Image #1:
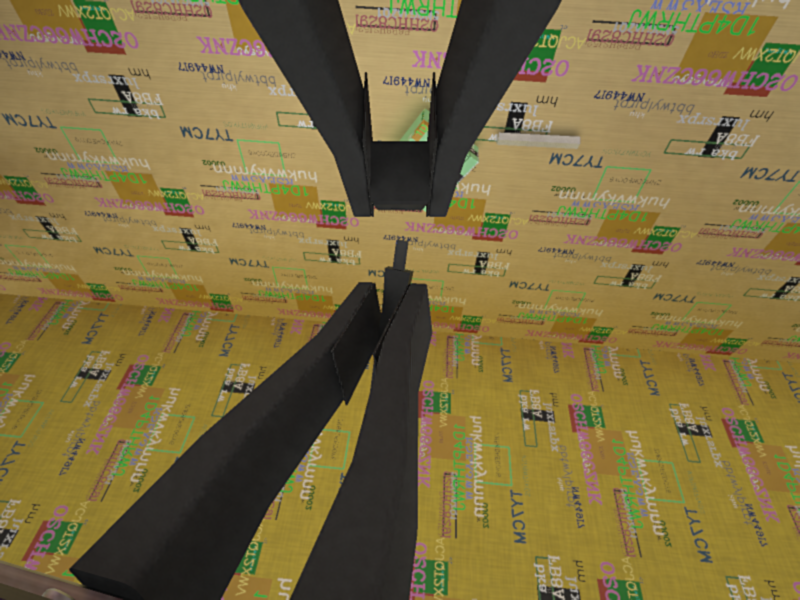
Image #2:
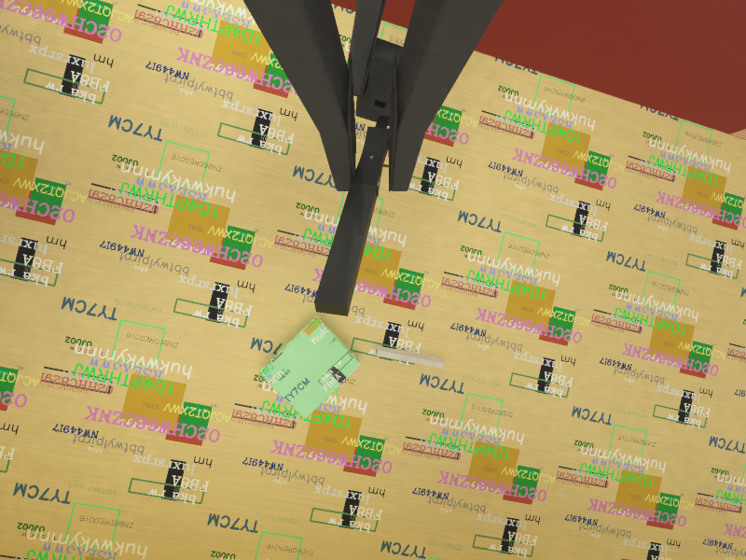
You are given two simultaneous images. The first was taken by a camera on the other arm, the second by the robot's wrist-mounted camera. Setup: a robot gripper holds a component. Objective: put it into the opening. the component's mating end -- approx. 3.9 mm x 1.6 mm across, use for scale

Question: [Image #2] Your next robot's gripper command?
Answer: Swing the component's rear end 10° right and 5° closer to the camera, pivoting on its leading end. Turn it 17° clockwise, as seen from its rear end. Shift the component 1 mm left and 1 mm closer to the camera. Then slide it straight in.
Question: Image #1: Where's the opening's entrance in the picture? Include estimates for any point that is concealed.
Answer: (398, 208)
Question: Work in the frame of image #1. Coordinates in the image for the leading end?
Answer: (403, 240)
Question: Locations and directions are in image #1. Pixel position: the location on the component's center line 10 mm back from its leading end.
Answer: (398, 273)
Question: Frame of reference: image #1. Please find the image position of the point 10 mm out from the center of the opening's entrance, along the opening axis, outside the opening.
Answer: (398, 242)
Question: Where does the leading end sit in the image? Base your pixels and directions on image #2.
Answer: (384, 118)
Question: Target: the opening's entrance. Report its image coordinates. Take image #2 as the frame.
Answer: (380, 104)
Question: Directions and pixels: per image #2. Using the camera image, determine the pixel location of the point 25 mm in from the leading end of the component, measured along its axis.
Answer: (371, 162)
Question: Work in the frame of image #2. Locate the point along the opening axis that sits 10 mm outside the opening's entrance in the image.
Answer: (380, 117)
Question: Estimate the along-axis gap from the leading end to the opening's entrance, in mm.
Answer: 9
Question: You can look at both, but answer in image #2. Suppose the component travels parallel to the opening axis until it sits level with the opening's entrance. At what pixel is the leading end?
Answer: (383, 105)
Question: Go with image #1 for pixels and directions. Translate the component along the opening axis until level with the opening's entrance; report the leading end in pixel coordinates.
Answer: (403, 208)
